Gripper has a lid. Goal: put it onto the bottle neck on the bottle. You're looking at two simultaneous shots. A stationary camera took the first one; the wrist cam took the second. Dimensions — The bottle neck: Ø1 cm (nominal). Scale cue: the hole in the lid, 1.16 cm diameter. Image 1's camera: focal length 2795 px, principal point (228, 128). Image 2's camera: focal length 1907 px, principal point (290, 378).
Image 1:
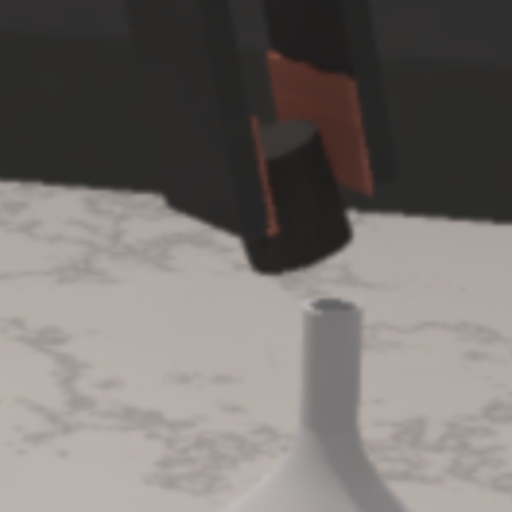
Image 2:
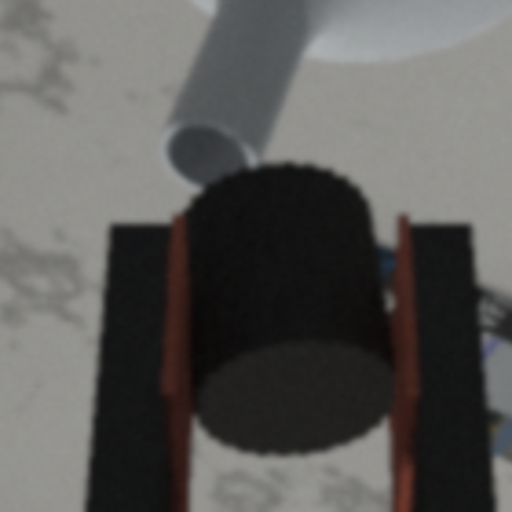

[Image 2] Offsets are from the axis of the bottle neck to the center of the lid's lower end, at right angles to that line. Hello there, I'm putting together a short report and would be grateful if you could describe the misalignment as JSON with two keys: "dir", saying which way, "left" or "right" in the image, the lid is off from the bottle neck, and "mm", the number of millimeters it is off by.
{"dir": "right", "mm": 8.1}
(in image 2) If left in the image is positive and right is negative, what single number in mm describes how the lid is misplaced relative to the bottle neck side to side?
-8.1 mm
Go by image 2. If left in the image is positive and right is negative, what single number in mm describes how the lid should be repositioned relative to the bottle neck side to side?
+8.1 mm
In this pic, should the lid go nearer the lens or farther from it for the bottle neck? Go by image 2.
Farther
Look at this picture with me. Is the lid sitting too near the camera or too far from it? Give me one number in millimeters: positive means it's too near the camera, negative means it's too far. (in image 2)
+7.1 mm
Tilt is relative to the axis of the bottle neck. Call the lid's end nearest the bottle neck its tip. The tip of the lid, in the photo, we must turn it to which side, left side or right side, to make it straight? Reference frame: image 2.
right
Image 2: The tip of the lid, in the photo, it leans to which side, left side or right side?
left
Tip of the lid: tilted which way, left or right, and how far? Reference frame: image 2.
21° to the left
